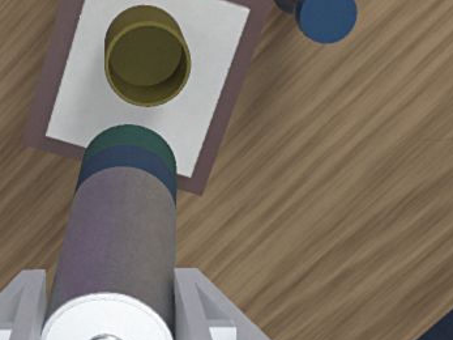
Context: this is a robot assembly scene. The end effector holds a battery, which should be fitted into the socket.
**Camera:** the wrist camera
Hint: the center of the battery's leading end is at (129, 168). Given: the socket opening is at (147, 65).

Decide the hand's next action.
Swing the battery's rear end 4° to the right and 5° toward the top of the picture, pivoting on its leading end. Move the battery 7.6 mm to the right and 5.3 mm toward the top of the picture. Then slide it straight in.
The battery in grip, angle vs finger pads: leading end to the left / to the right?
Right
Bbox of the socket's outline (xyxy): [108, 25, 187, 103]
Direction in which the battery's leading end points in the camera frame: [0.06, -0.43, 0.90]
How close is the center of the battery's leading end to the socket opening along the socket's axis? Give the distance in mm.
Can't tell exactly when looking along the axis: about 67 to 95 mm. A look from the side would settle it.
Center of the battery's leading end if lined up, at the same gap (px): (163, 145)
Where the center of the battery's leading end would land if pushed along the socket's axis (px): (122, 82)
